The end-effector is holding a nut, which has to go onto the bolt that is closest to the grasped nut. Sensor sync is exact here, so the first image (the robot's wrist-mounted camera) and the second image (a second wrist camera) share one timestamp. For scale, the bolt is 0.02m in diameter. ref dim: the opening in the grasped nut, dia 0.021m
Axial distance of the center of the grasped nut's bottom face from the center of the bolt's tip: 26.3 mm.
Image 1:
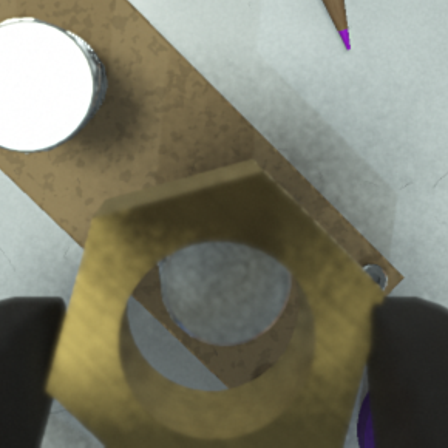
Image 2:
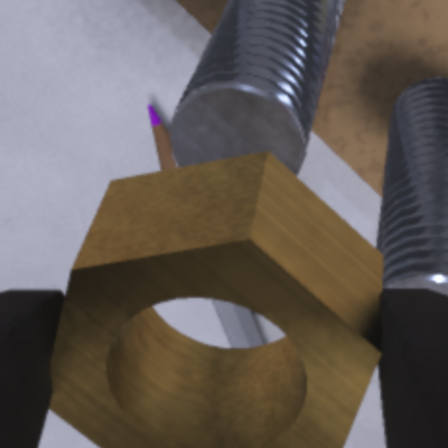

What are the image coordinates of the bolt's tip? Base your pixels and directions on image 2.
(235, 146)
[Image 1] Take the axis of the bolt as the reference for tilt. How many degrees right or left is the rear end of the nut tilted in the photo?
3° left.
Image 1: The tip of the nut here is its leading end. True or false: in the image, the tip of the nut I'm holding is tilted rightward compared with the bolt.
True
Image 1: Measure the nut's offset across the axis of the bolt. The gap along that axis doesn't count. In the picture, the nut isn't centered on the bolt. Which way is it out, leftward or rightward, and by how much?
Leftward, 4.2 mm
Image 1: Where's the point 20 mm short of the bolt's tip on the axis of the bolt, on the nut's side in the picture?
(242, 312)
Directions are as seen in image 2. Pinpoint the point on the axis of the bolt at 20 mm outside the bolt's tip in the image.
(204, 227)
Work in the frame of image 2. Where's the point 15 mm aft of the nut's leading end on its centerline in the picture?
(209, 366)
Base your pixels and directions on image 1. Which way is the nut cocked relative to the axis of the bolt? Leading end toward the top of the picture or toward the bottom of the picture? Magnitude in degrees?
0°
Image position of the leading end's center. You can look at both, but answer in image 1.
(213, 305)
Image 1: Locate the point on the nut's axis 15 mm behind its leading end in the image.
(217, 335)
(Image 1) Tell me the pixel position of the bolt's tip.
(228, 282)
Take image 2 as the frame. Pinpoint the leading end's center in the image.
(228, 278)
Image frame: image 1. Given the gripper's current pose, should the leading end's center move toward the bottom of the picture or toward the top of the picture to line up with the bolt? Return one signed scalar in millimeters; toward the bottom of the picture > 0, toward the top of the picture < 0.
2.5
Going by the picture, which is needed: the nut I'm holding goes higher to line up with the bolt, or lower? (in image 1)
lower
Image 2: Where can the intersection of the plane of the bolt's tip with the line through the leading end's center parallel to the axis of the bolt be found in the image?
(264, 164)
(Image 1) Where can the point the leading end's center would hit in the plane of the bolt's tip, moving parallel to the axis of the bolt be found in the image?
(199, 265)
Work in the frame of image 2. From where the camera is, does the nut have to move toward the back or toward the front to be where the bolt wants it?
front
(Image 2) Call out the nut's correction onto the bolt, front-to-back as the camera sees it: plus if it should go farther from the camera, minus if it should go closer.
-1.2 mm
